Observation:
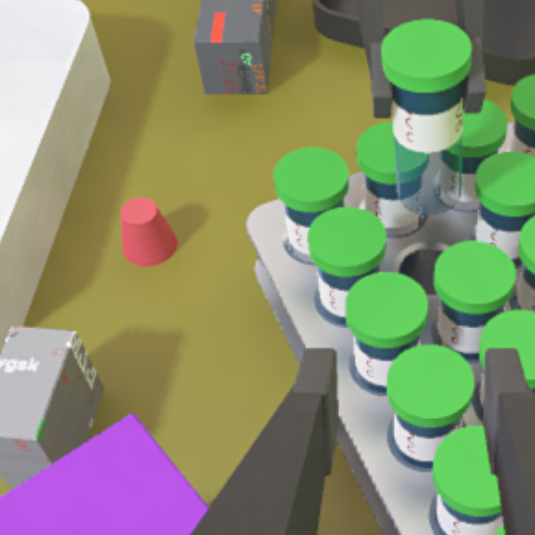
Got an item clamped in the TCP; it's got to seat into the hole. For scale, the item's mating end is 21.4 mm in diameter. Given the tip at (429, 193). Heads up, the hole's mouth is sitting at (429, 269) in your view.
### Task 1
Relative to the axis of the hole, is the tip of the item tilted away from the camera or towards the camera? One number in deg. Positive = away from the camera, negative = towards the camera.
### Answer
0

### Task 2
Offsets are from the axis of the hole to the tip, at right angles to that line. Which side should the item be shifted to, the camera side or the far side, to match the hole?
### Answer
The camera side, 6.1 mm.

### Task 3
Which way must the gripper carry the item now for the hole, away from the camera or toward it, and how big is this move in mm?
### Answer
Toward the camera, 6.1 mm.

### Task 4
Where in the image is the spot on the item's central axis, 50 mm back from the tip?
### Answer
(426, 72)

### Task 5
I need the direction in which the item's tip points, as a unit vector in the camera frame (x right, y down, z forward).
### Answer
[0.03, 0.55, 0.83]

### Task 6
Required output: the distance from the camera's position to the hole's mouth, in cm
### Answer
34.3 cm

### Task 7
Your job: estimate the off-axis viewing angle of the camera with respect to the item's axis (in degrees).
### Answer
44°

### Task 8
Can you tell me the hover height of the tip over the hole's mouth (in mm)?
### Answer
32.6 mm

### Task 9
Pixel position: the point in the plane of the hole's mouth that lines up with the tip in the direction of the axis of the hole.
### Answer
(427, 256)
